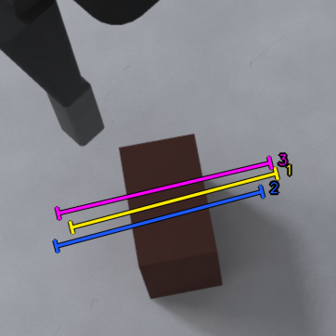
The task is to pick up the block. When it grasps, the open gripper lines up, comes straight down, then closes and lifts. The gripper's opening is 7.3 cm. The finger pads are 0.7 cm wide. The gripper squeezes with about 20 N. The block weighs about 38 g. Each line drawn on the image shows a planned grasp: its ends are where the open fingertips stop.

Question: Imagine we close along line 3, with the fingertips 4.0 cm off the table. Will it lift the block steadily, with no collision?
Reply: No.
